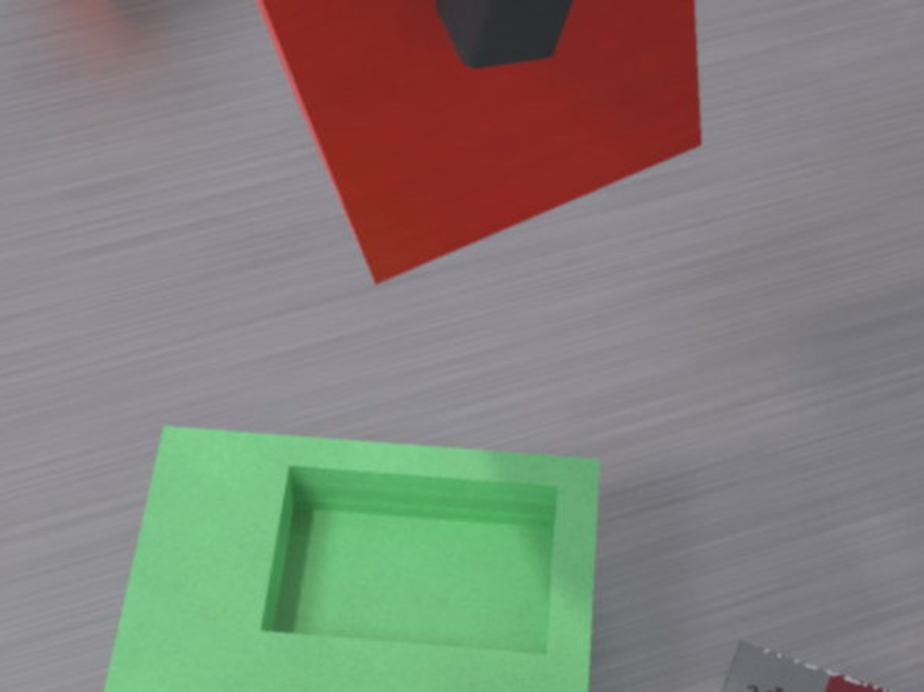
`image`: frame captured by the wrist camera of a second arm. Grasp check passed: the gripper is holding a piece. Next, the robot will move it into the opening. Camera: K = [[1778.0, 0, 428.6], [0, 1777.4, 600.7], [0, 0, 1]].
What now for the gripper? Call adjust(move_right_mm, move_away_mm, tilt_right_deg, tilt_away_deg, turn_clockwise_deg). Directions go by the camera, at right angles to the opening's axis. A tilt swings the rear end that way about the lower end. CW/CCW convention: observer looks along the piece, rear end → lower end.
adjust(-8.9, -12.2, 10, 14, 25)
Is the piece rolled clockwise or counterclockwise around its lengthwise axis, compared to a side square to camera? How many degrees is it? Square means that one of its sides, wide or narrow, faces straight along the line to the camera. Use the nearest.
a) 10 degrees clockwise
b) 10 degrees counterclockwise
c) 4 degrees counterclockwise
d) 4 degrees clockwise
b
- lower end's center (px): (491, 119)
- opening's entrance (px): (413, 556)
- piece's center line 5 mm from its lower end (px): (485, 93)
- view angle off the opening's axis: 35 degrees
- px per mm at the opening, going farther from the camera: 5.7
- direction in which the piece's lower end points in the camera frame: [0.17, 0.33, 0.93]
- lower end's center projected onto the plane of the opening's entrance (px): (475, 489)
